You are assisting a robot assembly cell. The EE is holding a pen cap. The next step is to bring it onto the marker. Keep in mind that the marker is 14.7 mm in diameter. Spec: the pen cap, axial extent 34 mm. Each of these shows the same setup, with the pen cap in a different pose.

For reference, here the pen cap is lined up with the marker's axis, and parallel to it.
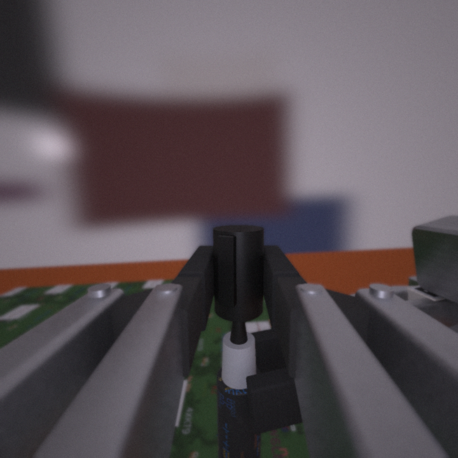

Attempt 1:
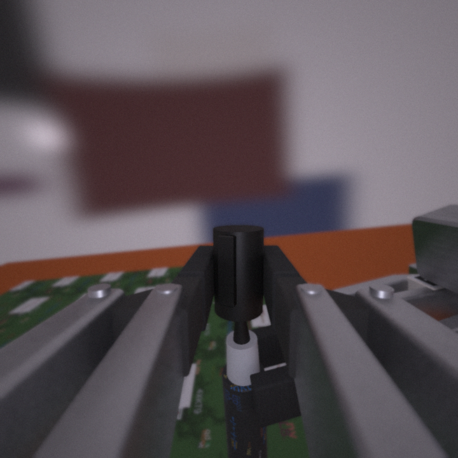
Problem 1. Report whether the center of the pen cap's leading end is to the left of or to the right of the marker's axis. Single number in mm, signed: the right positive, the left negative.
-0.6
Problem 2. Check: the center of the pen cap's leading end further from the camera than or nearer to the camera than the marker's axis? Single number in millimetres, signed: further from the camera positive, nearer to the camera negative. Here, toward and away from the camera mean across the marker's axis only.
-1.6
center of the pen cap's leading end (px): (238, 309)
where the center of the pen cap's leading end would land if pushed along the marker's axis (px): (239, 317)

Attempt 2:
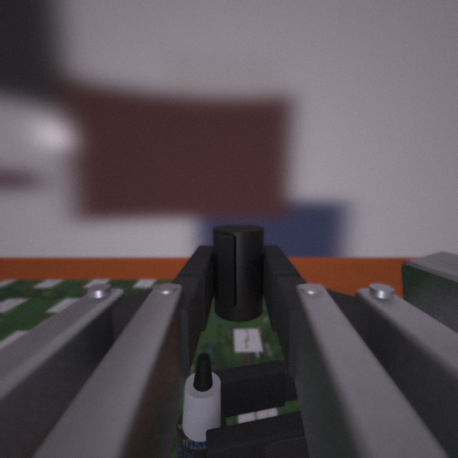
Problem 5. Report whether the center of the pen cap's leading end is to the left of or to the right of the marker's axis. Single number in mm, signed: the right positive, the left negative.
12.7
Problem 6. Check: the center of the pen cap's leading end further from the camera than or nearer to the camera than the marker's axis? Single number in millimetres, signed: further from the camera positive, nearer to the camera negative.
10.8
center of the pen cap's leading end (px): (238, 309)
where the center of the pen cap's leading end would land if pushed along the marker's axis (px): (237, 339)

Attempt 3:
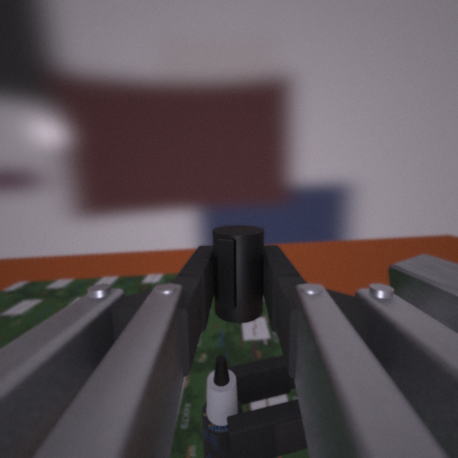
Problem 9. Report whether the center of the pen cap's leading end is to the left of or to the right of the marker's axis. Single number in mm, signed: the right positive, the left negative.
7.8
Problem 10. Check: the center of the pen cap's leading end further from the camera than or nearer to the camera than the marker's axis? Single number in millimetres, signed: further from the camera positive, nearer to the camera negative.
-3.7
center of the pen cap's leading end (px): (238, 309)
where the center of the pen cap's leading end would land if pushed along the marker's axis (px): (238, 364)

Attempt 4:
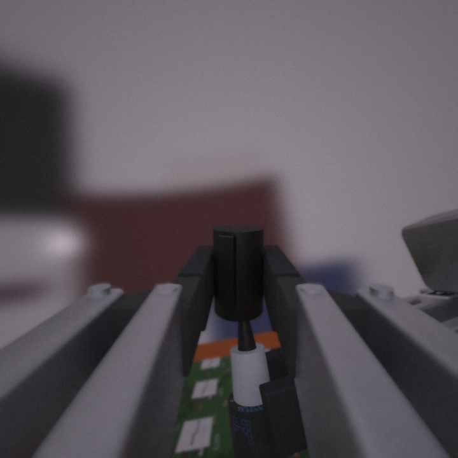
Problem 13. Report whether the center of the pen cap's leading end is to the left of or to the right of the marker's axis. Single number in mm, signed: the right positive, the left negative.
-1.5
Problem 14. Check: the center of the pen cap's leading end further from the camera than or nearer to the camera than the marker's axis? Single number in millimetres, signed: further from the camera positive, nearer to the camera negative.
1.8
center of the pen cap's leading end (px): (238, 309)
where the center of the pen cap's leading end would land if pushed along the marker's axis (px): (239, 317)

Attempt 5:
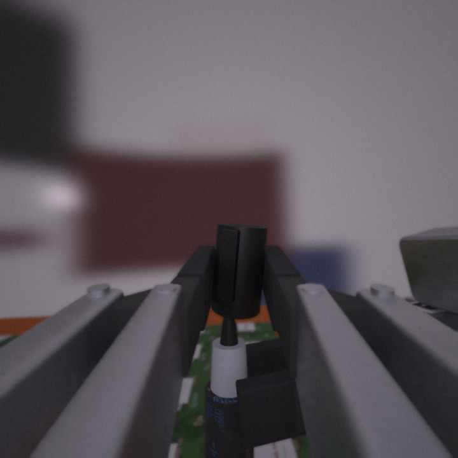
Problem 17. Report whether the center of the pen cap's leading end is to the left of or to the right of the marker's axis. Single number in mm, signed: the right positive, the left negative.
2.6
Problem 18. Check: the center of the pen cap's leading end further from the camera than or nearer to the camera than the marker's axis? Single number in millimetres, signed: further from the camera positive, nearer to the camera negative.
-0.1
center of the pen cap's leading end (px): (235, 308)
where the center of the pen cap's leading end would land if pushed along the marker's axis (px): (235, 314)
